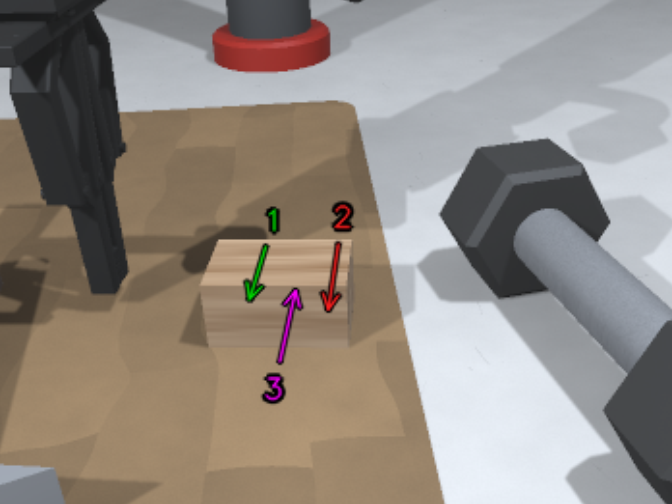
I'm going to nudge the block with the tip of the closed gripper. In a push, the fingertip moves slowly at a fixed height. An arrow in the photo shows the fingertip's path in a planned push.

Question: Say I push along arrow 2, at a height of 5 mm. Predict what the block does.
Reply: It slides, and turns clockwise by about 45° (seen from above).

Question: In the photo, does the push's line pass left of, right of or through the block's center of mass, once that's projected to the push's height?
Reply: Right of it

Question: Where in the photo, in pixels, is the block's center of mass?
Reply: (281, 292)

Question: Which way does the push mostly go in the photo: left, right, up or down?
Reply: down

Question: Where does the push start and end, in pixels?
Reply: From (338, 243) to (328, 309)
